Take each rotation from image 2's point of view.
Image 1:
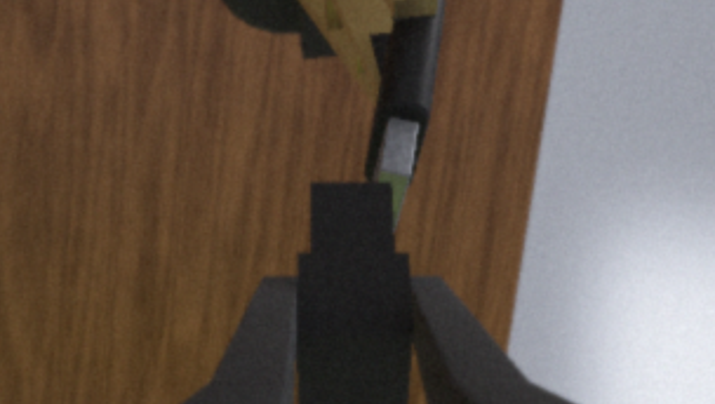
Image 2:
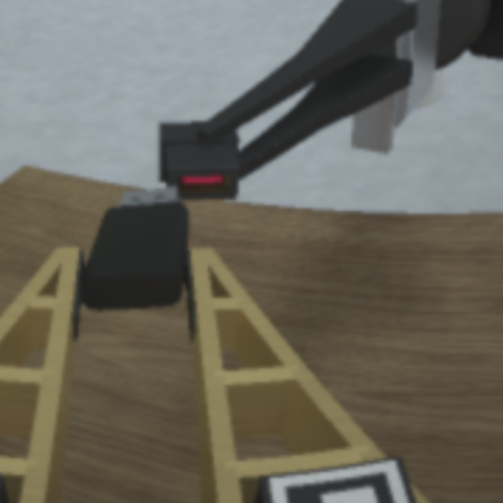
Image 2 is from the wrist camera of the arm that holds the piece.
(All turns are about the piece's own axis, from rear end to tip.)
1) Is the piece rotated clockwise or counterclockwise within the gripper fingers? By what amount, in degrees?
9° counterclockwise
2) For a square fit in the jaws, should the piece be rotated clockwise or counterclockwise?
clockwise
